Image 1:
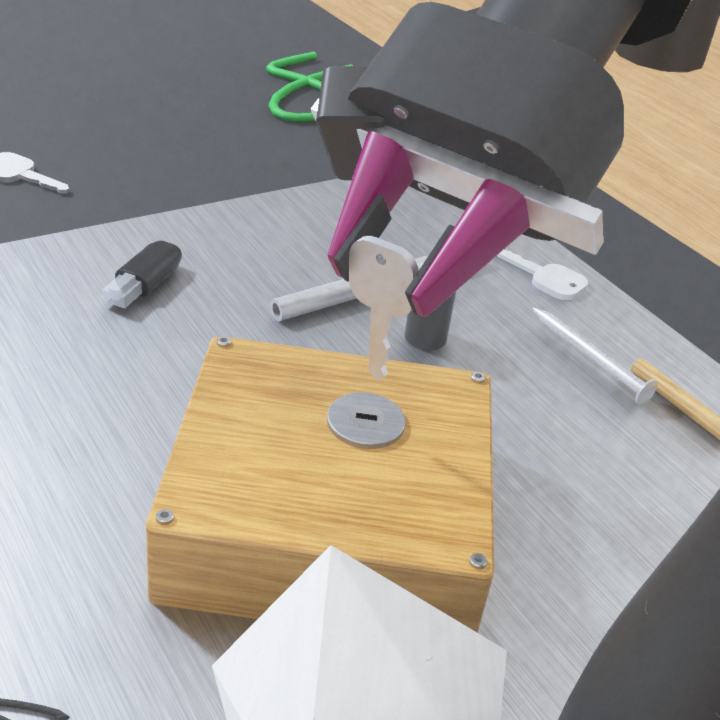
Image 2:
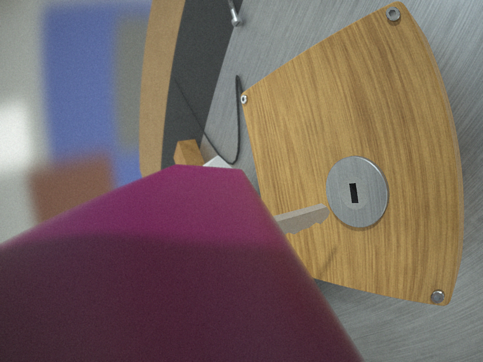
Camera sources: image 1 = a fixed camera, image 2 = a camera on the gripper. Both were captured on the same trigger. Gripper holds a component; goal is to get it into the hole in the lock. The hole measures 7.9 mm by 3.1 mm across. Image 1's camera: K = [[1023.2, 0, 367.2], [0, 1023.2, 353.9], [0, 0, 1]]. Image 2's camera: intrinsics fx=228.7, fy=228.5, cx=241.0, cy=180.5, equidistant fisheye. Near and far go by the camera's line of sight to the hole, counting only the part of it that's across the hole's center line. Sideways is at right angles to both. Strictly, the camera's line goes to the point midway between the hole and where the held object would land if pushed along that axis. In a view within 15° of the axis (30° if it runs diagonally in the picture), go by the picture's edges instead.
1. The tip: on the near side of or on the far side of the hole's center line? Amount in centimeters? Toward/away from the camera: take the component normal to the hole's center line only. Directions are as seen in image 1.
Near side, 0.05 cm

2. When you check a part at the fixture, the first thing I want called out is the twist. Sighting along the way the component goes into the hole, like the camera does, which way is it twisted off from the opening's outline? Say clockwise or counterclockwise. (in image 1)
clockwise

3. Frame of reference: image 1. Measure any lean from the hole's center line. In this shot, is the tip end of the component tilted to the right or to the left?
It's tilted to the right.

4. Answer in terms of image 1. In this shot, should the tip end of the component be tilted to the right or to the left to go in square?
It should be tilted to the left.
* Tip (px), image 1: (378,378)
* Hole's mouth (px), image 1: (366,416)
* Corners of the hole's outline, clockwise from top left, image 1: (356,412), (377,415), (377,421), (355,418)
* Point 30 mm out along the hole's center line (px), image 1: (376,351)
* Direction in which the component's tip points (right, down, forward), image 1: [-0.03, 0.80, 0.60]
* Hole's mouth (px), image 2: (353,193)
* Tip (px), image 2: (326,212)
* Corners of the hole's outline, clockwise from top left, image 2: (349,183), (355,182), (358,203), (351,203)
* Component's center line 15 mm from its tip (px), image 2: (295,222)
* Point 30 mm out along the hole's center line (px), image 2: (304,215)
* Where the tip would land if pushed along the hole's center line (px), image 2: (353,199)
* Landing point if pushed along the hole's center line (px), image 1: (372,418)

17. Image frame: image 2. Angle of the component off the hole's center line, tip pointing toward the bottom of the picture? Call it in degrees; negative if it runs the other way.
+5

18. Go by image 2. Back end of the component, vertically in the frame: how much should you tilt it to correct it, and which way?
5°, down
